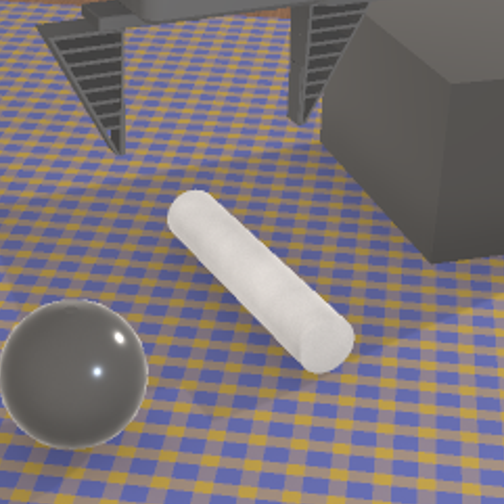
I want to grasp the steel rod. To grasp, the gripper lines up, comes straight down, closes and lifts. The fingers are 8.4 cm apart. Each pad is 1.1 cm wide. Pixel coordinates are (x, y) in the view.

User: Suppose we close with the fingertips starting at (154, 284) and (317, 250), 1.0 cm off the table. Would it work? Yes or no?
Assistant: Yes
